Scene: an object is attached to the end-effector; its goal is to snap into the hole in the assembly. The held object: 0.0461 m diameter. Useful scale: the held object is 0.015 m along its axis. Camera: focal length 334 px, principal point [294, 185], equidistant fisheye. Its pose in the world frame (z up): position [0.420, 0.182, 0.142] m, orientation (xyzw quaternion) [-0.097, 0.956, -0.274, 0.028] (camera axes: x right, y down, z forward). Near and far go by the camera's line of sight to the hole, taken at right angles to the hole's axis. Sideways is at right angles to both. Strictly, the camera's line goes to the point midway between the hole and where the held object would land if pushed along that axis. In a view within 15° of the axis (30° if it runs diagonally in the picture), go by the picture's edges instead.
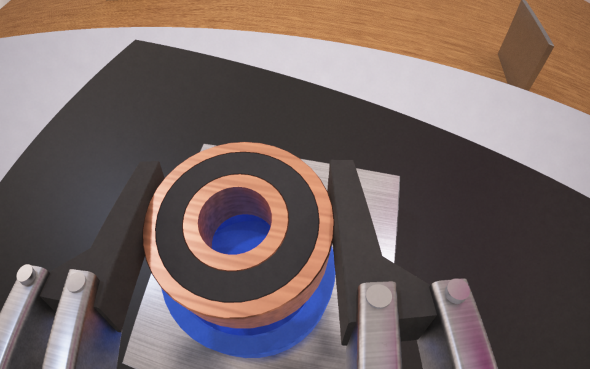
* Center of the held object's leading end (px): [243, 243]
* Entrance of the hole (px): [244, 264]
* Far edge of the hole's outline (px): [222, 207]
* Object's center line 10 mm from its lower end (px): [237, 227]
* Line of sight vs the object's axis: 24 deg
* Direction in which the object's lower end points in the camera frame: [0.01, 0.53, 0.85]
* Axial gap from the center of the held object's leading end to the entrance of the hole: 21 mm
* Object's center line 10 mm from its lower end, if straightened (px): [237, 227]
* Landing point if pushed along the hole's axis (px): [252, 267]

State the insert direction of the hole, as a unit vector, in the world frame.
[0.00, 0.00, -1.00]

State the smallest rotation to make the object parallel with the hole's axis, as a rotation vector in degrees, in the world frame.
[0, -1, 0]

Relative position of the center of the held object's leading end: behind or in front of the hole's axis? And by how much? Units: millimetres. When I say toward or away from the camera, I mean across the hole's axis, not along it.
In front, 2 mm

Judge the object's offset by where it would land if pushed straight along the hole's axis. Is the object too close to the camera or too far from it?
Too close

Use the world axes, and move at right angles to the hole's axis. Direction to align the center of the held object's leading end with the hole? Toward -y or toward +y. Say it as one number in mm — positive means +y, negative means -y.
0

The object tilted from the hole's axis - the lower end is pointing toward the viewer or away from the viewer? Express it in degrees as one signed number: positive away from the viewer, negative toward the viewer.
0
